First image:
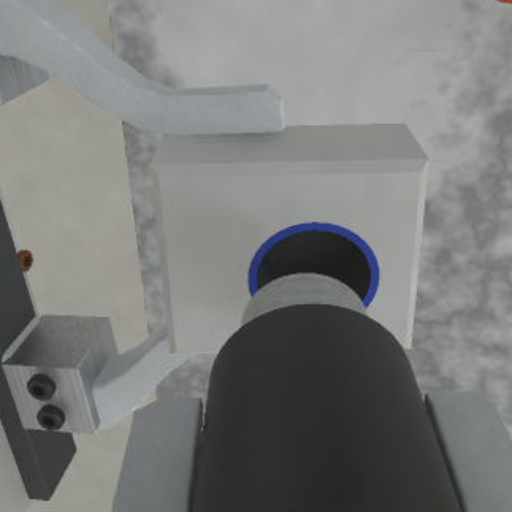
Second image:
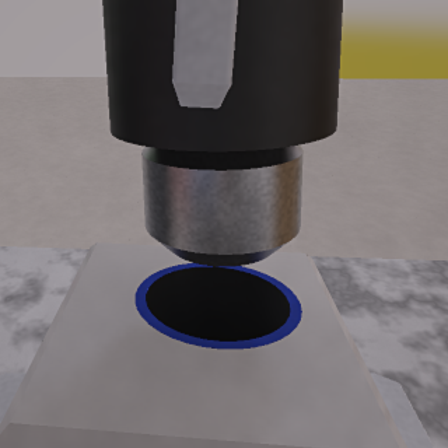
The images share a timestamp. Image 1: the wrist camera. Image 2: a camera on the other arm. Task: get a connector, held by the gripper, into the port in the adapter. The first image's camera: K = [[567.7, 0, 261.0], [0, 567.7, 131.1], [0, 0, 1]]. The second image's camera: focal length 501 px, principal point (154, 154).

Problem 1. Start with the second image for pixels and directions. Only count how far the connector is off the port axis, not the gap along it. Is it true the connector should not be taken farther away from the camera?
No
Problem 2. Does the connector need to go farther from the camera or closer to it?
Farther from the camera, by 2 mm.
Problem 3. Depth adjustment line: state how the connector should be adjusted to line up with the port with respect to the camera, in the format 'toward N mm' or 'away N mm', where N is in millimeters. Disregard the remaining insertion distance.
away 2 mm
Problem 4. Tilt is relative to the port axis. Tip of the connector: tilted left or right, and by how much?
Right by 3.1°
